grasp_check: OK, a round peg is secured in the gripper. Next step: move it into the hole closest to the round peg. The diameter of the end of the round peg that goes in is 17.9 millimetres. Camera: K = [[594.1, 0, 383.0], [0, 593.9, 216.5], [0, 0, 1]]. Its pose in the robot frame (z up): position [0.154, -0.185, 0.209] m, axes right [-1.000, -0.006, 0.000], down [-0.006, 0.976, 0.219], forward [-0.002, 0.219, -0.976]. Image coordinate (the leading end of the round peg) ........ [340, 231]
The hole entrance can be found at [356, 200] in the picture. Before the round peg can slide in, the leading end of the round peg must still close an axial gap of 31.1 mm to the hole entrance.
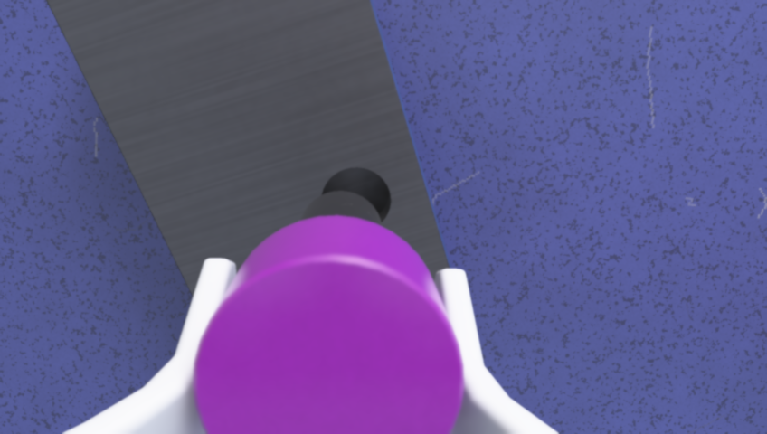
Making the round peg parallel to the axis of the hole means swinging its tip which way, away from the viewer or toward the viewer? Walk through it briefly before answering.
If it were straight, the round peg would be seen about 23° from end-on
It's seen about 14° from end-on
Its back end leans 23 - 14 = 9° toward the viewer, so its tip points away from the viewer
Answer: toward
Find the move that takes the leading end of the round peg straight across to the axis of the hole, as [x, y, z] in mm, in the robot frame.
[-3.5, 4.2, -0.8]
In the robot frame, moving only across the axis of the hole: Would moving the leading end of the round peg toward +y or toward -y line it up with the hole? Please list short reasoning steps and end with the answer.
Move to the right ≈ 3.6 mm, along [-1.00, 0.02, -0.05]
Move away from the viewer ≈ 4.2 mm, along [0.03, 0.99, -0.15]
y: 3.6 × 0.02 + 4.2 × 0.99 = 4.2 mm
Answer: +y
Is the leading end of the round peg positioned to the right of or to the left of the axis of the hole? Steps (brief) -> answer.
Tip at [340, 231], hole at [356, 200]
Gap along the axis ≈ 31.1 mm
Pushed straight in, it lands at [342, 185]
Its miss has a component of 13.6 px to the left
Scale that way ≈ 3.79 px/mm
Offset = 13.6 / 3.79 = 3.6 mm
Answer: left
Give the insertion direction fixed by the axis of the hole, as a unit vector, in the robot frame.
[0.05, -0.15, -0.99]
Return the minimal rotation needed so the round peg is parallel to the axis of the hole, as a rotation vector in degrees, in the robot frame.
[-9, 0, 0]
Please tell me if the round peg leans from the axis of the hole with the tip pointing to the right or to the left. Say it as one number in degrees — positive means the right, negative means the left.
0
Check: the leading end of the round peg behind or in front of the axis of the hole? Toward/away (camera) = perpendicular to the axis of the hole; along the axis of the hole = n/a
in front
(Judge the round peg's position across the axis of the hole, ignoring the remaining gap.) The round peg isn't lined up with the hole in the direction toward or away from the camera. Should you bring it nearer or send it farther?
Farther
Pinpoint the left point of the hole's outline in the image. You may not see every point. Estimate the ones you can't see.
[321, 200]
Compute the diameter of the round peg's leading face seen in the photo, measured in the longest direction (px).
83 px
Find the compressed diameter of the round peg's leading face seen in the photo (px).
80 px
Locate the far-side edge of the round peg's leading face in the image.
[340, 271]
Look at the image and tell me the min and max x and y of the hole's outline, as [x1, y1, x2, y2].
[321, 167, 390, 232]
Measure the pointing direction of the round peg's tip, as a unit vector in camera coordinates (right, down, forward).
[-0.05, -0.22, 0.97]
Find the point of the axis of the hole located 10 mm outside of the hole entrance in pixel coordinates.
[356, 214]
